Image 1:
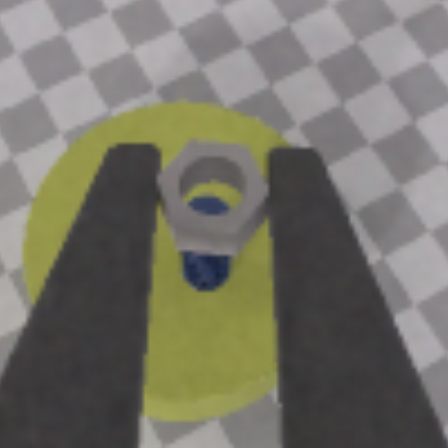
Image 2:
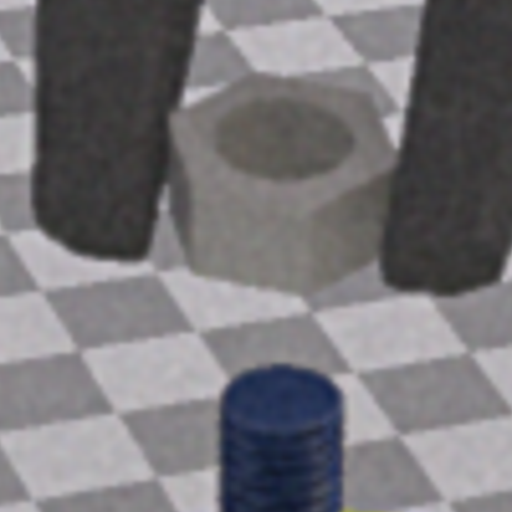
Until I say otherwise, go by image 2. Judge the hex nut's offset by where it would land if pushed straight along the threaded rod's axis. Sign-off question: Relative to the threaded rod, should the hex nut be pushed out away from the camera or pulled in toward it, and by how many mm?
In toward the camera, 2.8 mm
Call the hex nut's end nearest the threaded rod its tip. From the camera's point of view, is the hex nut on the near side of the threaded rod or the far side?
The far side.
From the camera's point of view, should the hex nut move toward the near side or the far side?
Toward the near side.
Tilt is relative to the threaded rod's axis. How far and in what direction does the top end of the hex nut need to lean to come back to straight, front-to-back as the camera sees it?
7.1° away from the camera
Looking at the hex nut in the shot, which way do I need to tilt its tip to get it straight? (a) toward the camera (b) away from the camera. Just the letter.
a
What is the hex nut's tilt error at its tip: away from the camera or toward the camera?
The tip is off by 7.1° away from the camera.
